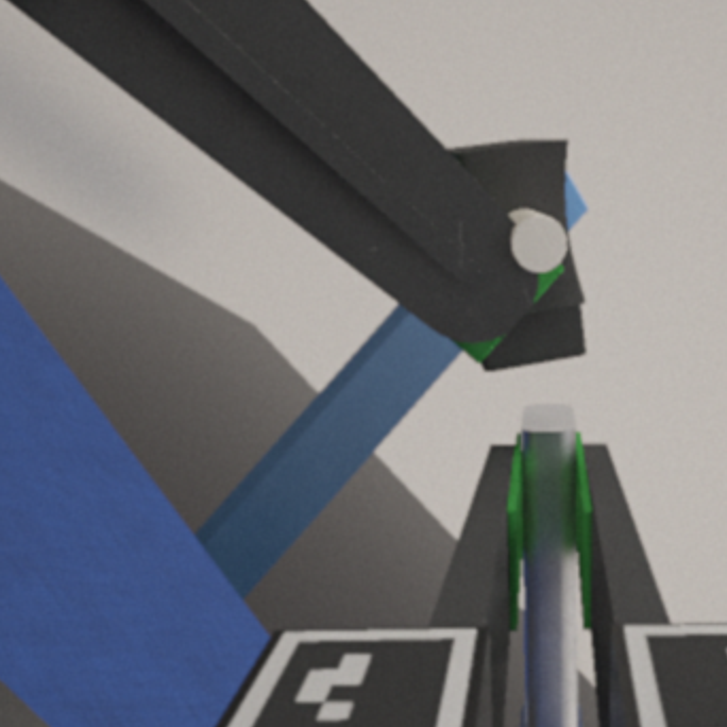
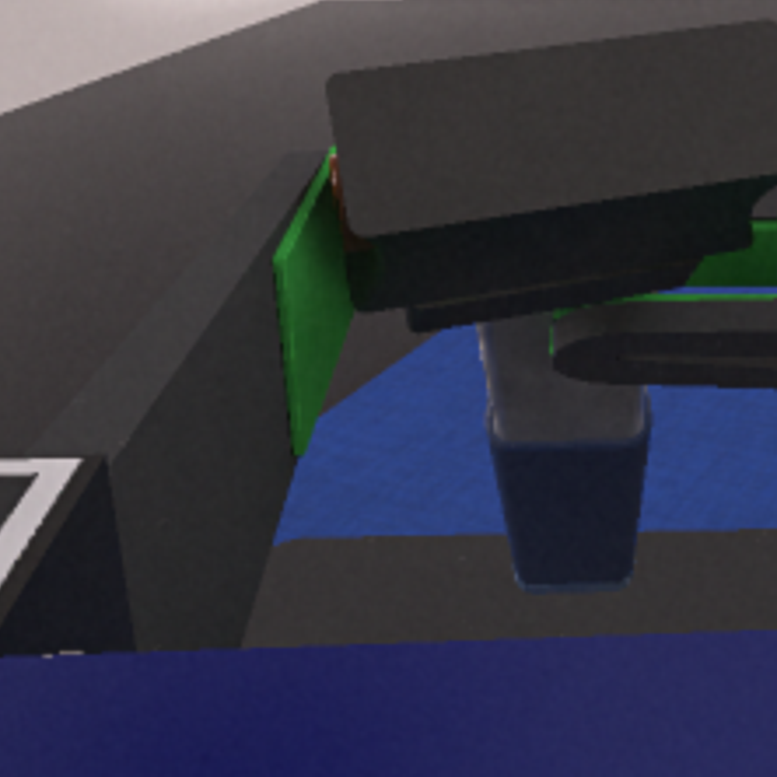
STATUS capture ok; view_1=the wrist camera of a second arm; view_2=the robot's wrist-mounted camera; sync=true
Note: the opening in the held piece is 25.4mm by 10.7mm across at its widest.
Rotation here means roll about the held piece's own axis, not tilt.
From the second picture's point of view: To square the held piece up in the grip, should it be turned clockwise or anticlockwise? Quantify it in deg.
clockwise, 11.1°
